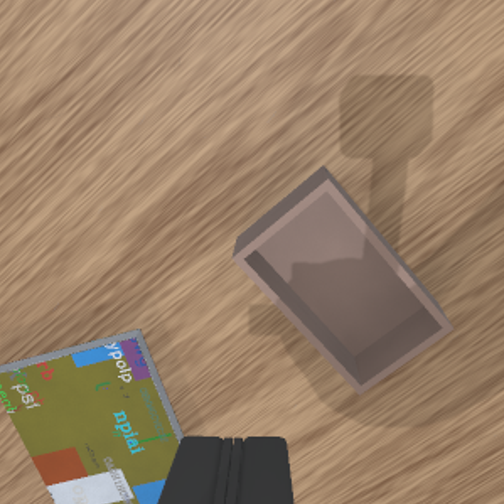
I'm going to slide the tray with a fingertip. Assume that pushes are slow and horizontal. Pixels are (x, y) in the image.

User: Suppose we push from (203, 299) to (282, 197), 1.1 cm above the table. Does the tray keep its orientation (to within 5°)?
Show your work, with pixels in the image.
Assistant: In the image, it goes mostly up.
The center of mass is at (341, 278).
The push's line passes left of the center of mass.
Pushing up, left of the center of mass, turns it clockwise.
Answer: No.
